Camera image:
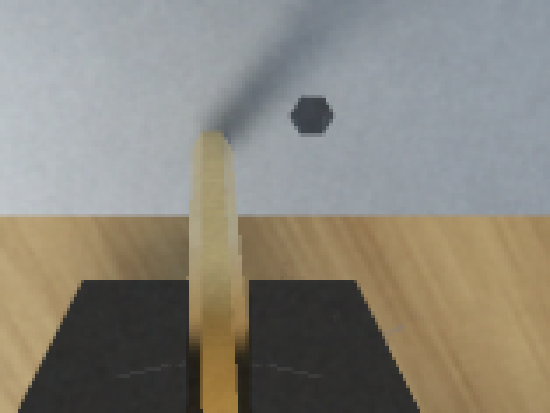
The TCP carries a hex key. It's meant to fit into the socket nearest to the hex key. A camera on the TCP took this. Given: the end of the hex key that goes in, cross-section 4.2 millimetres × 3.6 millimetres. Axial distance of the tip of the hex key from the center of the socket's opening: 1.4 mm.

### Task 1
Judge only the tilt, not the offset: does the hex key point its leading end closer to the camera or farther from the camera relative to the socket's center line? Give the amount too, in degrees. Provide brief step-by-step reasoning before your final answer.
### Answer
If it were straight, the hex key would be seen about 17° from end-on
It's seen about 16° from end-on
Its tail end leans 17 - 16 = 1° closer to the camera, so its leading end points farther from the camera
Answer: farther, 1 degree

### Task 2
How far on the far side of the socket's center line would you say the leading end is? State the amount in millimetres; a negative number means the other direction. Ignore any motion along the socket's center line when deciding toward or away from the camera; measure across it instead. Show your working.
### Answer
Leading end at [211, 148], socket at [312, 115]
Gap along the axis ≈ 1.4 mm
Pushed straight in, it lands at [211, 144]
Its miss has a component of 17.8 px farther from the camera
Scale that way ≈ 9.29 px/mm
Offset = 17.8 / 9.29 = 1.9 mm
Answer: 1.9

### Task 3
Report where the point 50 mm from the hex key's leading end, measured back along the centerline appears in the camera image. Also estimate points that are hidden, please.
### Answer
[217, 347]

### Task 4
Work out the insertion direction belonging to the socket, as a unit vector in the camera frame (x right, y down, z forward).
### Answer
[0.00, -0.30, 0.95]

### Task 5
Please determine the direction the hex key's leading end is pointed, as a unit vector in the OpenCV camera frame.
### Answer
[-0.01, -0.27, 0.96]

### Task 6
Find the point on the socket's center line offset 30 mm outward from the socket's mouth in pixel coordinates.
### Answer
[335, 216]

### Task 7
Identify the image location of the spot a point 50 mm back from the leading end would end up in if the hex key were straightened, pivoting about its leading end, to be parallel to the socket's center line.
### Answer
[207, 367]

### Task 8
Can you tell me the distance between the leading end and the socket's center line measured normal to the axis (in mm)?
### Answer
10.8 mm
